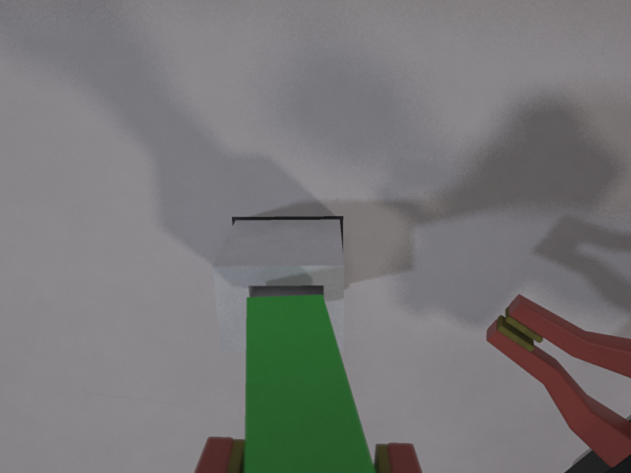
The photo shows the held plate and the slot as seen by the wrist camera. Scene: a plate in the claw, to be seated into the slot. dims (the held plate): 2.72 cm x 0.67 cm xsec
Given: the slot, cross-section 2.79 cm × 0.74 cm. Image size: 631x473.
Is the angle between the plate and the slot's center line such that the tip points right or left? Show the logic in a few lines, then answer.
Tip at [284, 304]
50 mm back along its center line: [297, 395]
If it were straight, that would be at [271, 396]
The difference has a component of 26.2 px right
At about 3.79 px/mm, that's 26.2 / 3.79 = 6.9 mm
Its rear end leans asin(6.9 / 50) = 8° that way, so its tip points left
Answer: left

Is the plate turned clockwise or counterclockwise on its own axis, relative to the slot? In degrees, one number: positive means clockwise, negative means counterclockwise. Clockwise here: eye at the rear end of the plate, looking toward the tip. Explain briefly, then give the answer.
Across its tip, its midline runs from [246, 305] to [322, 302]
Matched to the slot, that would run from [246, 306] to [322, 301]
So it's rolled about 2° clockwise
Answer: +2

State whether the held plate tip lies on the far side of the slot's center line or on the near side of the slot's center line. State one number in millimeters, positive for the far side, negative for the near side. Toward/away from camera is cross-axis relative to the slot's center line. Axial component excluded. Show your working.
Tip at [284, 304], slot at [286, 294]
Gap along the axis ≈ 7.2 mm
Pushed straight in, it lands at [286, 294]
Its miss has a component of 0.0 px to the near side
Scale that way ≈ 2.37 px/mm
Offset = 0.0 / 2.37 = 0.0 mm
Answer: 0.0
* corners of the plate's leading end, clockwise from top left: [246, 297], [322, 294], [322, 310], [246, 313]
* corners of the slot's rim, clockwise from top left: [248, 285], [323, 285], [323, 303], [249, 303]
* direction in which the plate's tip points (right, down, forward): [-0.12, -0.37, 0.92]
